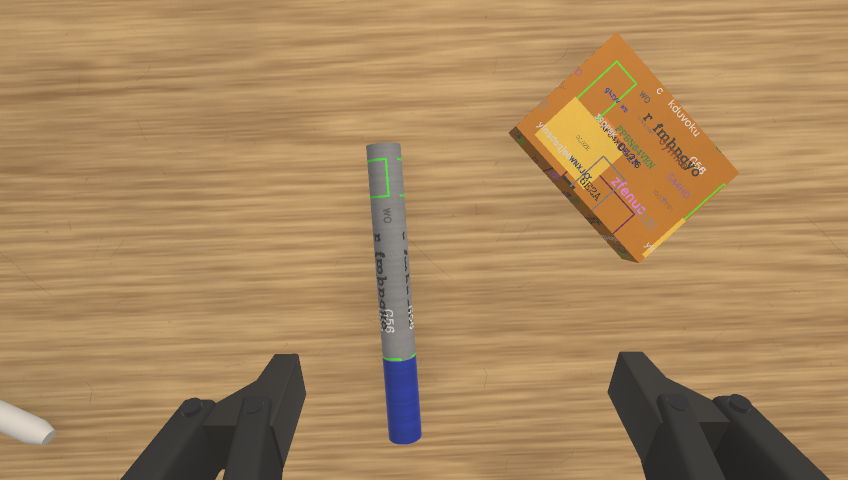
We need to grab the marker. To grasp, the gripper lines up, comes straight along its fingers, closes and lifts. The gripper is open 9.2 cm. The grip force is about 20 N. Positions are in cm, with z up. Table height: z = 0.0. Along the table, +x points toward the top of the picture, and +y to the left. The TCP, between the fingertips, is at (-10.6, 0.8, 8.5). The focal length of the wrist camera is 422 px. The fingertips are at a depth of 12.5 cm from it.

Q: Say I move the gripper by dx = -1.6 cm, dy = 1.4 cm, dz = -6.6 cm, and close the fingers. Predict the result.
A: It slips out as the fingers close.

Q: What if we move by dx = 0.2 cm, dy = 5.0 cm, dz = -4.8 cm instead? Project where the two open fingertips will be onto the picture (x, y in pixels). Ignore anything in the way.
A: (213, 325) and (438, 324)

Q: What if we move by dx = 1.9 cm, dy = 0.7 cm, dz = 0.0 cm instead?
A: (277, 310) and (591, 308)

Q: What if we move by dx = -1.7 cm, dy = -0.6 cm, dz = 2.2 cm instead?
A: (303, 475) and (675, 472)

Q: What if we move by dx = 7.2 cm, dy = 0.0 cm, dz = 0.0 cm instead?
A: (297, 126) and (621, 124)

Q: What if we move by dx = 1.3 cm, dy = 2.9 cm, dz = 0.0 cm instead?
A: (204, 333) and (517, 331)

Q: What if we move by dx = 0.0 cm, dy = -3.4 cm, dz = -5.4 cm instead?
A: (419, 325) and (635, 323)

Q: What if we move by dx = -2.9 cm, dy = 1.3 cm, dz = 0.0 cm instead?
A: (260, 469) and (565, 467)

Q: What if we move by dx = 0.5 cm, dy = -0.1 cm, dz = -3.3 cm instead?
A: (330, 328) and (577, 326)
